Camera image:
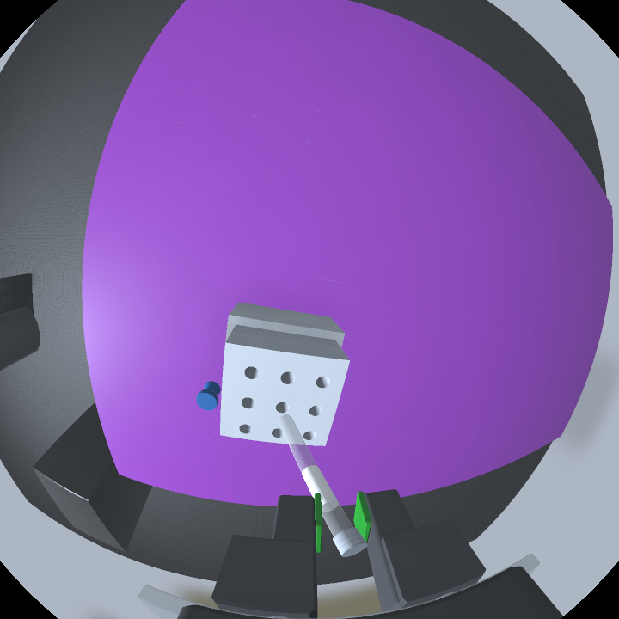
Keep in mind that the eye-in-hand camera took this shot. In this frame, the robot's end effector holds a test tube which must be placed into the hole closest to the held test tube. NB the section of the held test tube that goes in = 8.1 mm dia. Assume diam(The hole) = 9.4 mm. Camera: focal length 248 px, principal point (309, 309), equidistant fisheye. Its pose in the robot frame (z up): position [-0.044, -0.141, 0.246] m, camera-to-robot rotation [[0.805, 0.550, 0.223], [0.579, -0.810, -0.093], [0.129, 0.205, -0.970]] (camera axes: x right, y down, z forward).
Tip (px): (285, 419)
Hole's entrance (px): (282, 407)
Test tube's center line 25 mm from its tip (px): (298, 446)
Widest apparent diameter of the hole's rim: 13 px
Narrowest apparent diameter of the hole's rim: 11 px
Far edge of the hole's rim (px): (282, 412)
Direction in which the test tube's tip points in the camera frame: [-0.34, -0.19, 0.92]
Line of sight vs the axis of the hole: 34°
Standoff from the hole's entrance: 24 mm
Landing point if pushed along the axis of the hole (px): (283, 398)

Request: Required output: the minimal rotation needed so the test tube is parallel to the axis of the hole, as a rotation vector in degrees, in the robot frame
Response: [7, -10, 0]

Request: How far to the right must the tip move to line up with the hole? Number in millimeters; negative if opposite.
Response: -1

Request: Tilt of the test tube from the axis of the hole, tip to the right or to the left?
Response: Left

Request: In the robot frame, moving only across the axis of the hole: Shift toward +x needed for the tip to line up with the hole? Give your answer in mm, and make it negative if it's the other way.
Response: 3

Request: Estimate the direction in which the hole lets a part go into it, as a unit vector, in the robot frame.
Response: [0.00, 0.00, -1.00]

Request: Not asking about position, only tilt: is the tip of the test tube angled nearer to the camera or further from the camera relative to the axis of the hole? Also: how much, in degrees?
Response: 0°

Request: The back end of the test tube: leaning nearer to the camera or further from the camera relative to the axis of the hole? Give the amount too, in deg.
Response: 0°

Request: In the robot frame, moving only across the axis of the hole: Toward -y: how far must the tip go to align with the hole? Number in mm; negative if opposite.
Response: 7

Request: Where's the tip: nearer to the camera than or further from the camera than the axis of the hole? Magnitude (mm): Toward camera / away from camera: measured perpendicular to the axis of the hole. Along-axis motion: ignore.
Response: 8 mm nearer

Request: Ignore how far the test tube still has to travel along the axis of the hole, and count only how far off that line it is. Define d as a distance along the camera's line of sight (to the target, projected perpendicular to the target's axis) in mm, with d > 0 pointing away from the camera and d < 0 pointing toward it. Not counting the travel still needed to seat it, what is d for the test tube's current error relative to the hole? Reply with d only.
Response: -8

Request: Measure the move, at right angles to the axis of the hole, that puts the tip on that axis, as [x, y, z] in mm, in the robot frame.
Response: [3.5, -7.1, 0.0]
